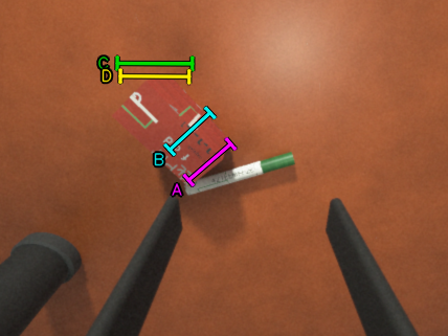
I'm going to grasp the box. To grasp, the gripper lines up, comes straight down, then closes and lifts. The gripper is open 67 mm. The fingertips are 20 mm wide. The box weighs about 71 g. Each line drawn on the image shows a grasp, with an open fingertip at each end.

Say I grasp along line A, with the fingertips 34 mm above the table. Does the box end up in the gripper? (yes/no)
yes
